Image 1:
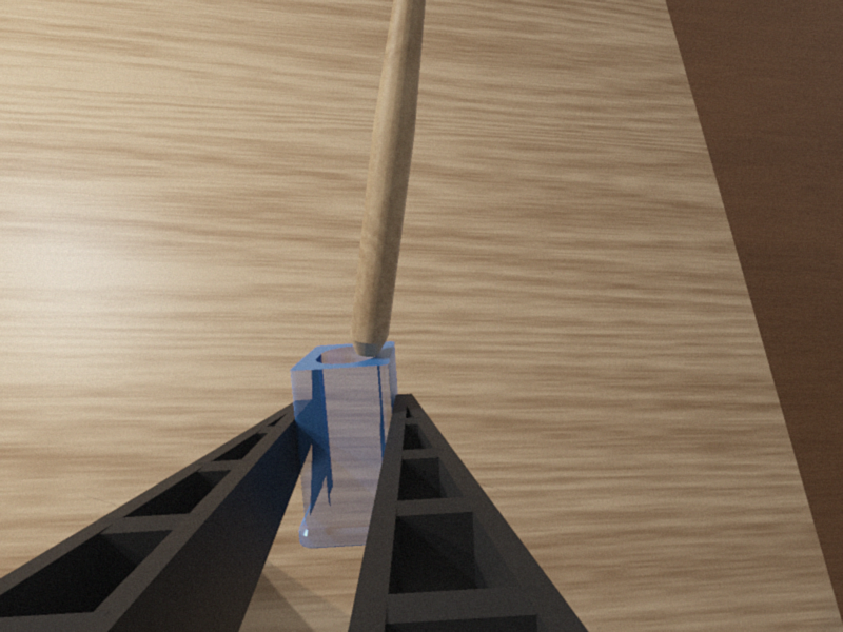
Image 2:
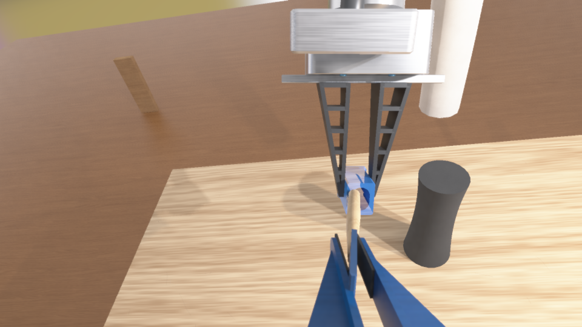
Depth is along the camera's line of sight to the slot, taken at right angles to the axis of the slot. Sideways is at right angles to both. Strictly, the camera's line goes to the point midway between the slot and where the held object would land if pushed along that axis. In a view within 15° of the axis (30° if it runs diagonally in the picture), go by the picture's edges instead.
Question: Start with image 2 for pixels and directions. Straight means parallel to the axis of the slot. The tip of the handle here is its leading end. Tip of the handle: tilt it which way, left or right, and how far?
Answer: 8° to the left
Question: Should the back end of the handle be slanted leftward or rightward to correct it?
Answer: It should be slanted rightward.
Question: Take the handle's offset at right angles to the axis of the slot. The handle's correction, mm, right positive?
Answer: 3.3 mm
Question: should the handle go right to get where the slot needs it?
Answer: yes
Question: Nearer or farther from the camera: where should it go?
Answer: farther
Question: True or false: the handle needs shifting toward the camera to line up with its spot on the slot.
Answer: False
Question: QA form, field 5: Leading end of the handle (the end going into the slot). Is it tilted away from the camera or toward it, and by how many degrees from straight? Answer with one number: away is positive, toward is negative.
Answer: 10°
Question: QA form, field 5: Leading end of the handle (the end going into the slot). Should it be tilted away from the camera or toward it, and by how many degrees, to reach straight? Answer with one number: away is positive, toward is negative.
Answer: -10°
